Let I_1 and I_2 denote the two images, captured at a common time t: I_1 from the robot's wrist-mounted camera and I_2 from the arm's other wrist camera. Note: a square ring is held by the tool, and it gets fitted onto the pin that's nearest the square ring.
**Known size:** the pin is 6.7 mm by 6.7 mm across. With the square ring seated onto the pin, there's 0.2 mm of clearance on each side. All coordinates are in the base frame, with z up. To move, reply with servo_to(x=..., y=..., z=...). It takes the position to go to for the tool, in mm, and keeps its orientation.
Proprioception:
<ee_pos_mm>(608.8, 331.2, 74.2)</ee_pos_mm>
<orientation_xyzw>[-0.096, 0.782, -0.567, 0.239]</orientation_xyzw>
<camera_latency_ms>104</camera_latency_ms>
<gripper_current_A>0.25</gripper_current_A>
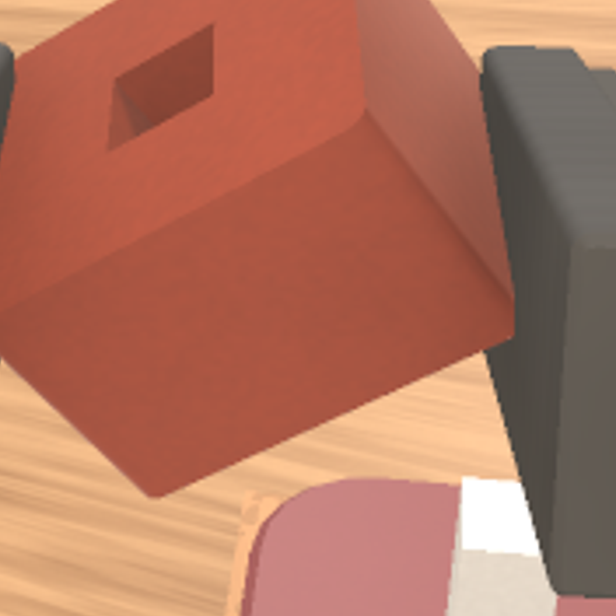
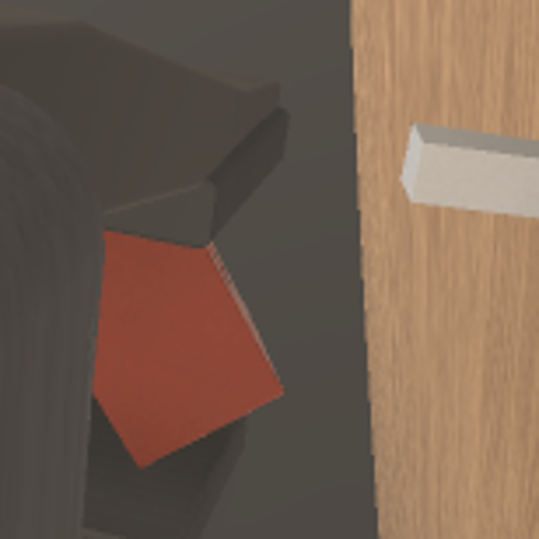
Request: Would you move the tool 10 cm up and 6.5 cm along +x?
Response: servo_to(x=673.8, y=331.2, z=174.2)
